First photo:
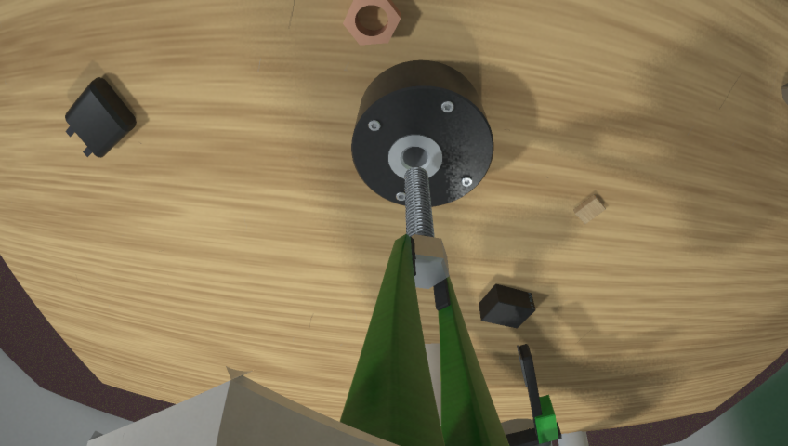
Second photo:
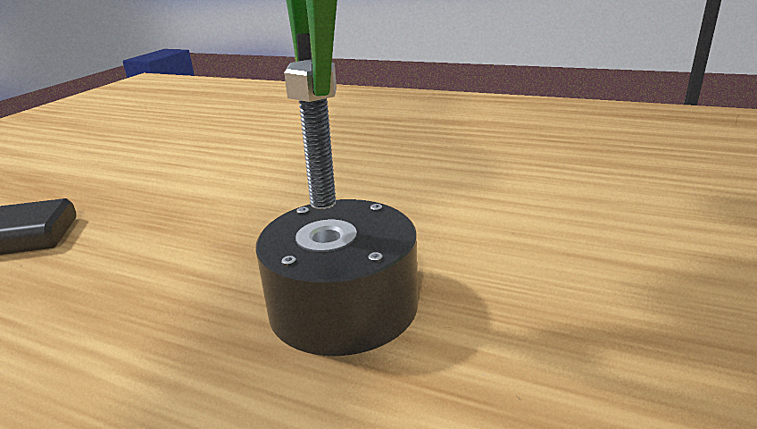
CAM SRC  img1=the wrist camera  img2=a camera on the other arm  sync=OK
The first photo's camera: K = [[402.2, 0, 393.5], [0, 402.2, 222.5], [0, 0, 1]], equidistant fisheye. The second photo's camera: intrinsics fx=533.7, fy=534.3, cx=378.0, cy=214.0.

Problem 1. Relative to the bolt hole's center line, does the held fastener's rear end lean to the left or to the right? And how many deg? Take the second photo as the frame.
1 degree right
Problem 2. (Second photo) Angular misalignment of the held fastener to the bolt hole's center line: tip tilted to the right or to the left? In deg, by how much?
1 degree left
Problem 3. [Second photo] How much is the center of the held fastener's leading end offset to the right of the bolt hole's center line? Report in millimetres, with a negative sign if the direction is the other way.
0.2
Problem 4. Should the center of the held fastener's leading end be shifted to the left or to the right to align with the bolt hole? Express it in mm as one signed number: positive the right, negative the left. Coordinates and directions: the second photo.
-0.2
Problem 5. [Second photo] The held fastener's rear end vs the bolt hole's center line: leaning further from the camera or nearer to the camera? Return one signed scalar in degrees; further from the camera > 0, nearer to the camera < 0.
-2
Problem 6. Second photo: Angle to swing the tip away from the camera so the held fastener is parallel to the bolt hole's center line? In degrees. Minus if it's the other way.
-2
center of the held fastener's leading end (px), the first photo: [416, 175]
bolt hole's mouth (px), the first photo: [415, 158]
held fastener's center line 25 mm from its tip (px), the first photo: [418, 209]
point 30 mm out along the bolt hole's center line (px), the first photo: [416, 193]
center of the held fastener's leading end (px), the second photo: [323, 203]
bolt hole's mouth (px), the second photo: [326, 234]
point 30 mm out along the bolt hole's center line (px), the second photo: [319, 174]
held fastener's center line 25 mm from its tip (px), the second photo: [318, 152]
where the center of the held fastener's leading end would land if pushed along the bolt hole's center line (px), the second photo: [326, 234]
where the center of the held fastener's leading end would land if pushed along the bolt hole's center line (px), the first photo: [415, 158]
